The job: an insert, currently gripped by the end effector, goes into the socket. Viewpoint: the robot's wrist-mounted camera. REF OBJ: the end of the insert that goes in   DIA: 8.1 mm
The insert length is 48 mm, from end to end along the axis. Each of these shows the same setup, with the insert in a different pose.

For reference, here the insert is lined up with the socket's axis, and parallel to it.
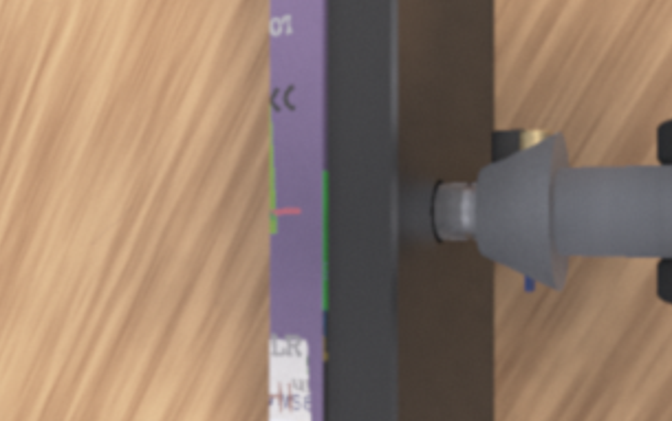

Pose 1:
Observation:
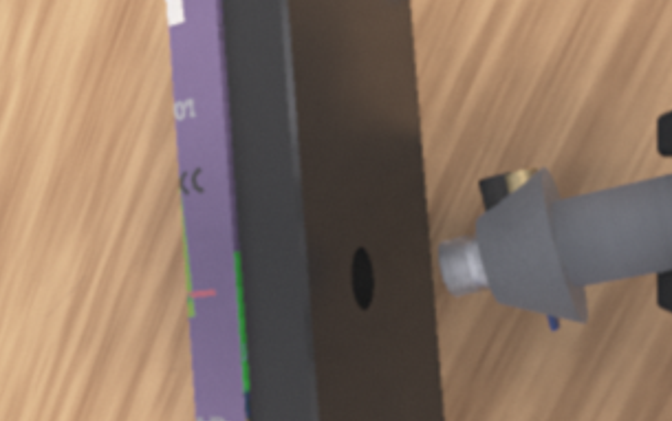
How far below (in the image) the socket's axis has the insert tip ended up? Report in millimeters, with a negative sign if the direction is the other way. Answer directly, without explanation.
-0.8

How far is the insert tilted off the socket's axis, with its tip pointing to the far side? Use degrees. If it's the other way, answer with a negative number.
0

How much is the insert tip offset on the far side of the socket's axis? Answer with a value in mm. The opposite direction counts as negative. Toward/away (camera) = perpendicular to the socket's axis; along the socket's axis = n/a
+5.2

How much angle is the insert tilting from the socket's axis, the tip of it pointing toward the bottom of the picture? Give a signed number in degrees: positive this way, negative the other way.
+9

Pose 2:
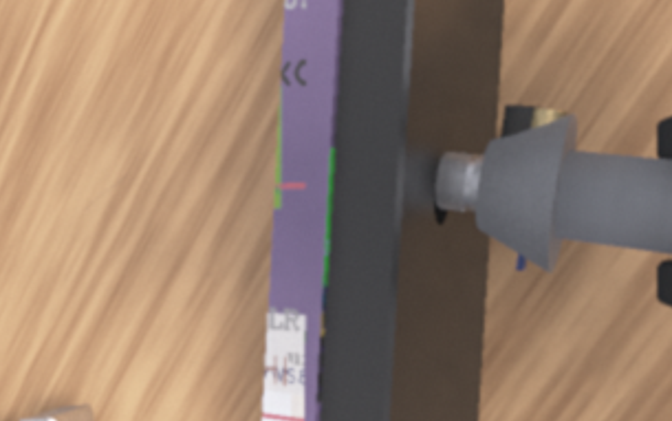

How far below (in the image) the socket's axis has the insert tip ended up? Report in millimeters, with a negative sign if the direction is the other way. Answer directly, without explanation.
-2.0

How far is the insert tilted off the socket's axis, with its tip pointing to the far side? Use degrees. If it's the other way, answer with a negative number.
-1

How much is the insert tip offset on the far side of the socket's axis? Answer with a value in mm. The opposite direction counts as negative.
-2.1

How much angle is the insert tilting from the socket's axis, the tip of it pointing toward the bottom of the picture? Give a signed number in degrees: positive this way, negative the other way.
-4

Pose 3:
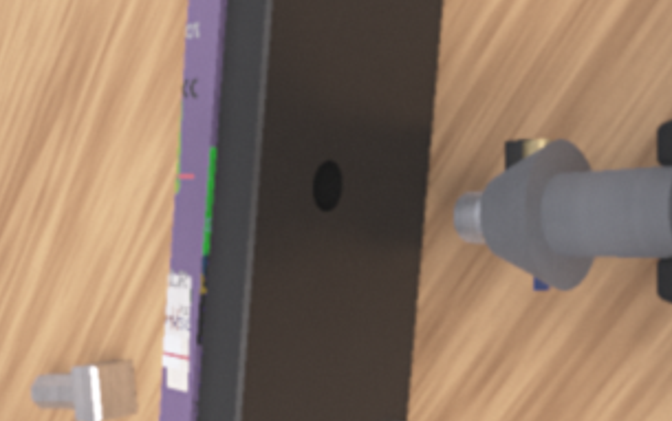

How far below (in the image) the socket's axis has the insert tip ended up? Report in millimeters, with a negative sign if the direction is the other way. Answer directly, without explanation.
+3.0

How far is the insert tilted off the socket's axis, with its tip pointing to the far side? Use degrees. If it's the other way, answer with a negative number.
+10

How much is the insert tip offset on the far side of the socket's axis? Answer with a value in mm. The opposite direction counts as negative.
+2.0

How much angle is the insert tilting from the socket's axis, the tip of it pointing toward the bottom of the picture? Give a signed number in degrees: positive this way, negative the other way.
+6

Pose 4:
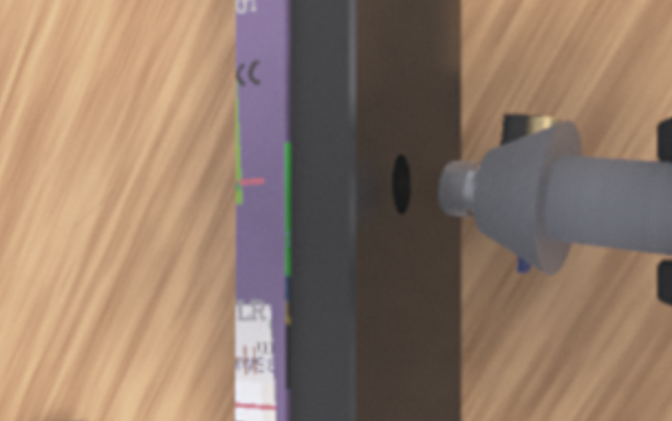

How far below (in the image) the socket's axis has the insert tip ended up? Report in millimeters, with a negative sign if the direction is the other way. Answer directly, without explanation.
+0.6

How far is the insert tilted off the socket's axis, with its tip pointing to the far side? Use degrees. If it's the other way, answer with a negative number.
+9

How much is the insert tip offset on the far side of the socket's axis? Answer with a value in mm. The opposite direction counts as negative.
+3.3

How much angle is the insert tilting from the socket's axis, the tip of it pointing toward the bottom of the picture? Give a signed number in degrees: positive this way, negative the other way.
-6

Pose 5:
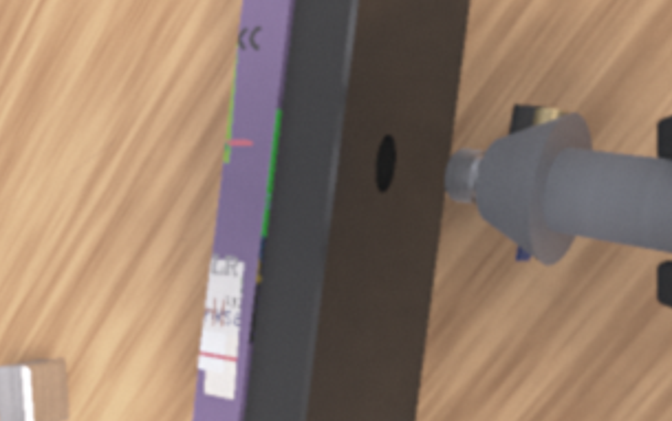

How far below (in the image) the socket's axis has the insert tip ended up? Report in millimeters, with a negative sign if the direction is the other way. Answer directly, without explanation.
+0.6

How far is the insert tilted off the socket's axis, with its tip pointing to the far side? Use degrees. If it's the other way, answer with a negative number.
+14

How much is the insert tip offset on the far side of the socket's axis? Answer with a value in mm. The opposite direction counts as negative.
+3.5

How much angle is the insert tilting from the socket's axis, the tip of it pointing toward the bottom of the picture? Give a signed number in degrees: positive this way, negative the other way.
-3

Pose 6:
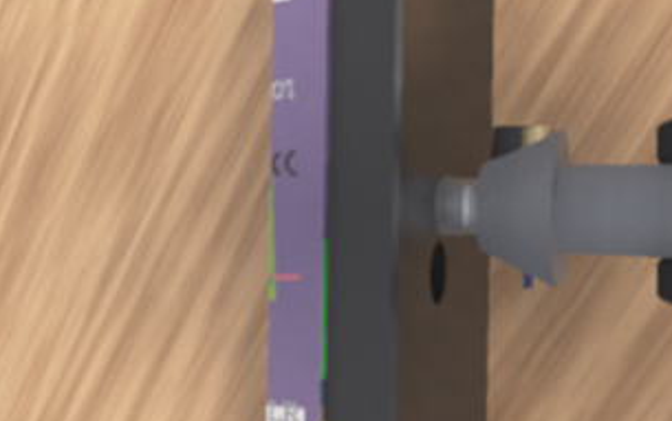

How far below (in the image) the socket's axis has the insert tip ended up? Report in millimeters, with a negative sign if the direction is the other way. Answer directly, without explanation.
-9.7

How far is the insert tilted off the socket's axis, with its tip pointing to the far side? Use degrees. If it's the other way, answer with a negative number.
0

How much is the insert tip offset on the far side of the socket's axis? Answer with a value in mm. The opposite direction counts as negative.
-0.4

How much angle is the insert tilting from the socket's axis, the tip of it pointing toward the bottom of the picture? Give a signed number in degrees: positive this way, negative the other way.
-1

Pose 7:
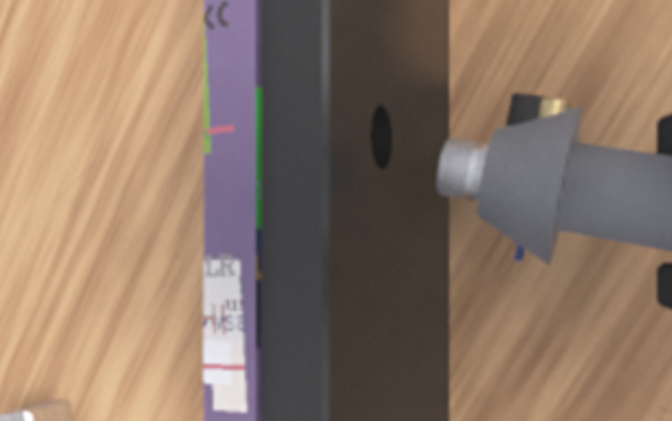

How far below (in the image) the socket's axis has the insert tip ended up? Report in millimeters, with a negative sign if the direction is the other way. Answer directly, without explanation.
+4.4

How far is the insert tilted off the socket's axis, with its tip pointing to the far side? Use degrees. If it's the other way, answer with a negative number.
-4

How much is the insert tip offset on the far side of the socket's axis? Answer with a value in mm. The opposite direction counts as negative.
+2.7

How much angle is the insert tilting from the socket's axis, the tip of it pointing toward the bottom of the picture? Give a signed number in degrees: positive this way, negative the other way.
-11
